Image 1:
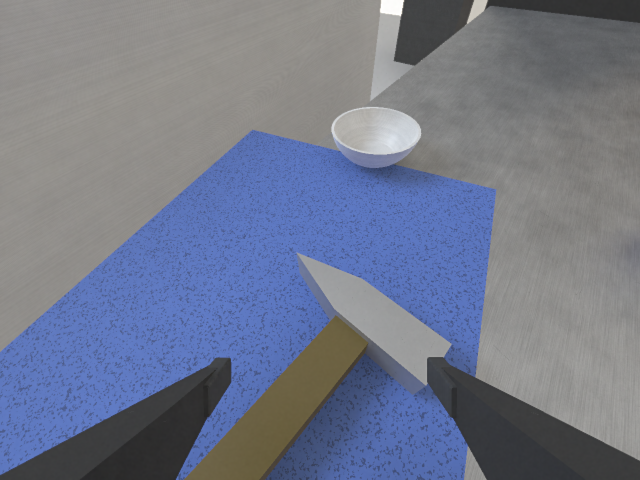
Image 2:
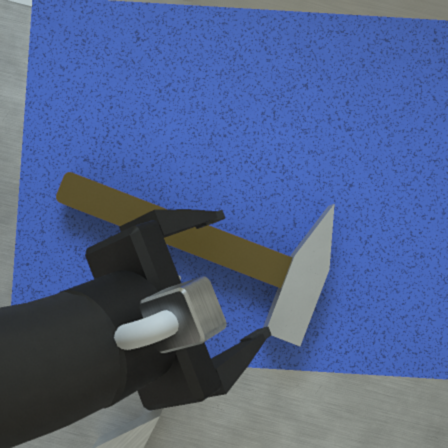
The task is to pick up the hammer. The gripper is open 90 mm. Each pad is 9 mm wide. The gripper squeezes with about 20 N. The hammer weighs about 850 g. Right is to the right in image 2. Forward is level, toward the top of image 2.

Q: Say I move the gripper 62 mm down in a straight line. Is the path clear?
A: No.
